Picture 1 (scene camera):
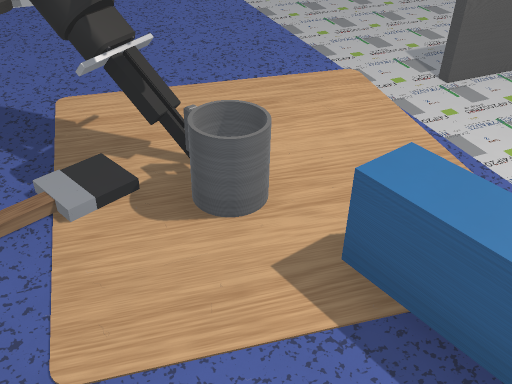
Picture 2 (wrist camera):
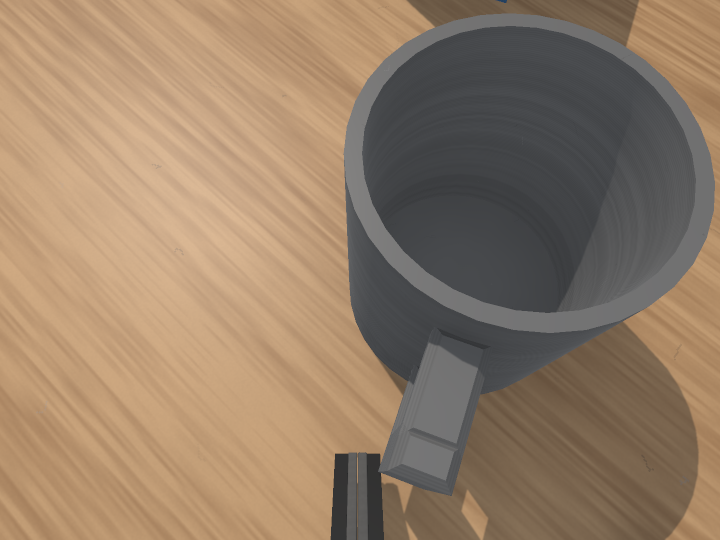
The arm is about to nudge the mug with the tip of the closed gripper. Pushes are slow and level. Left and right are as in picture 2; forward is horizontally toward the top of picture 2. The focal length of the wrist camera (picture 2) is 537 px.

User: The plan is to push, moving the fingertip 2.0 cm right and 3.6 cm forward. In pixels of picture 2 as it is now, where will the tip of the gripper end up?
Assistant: [423, 344]

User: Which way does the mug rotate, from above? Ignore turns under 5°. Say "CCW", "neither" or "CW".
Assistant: neither
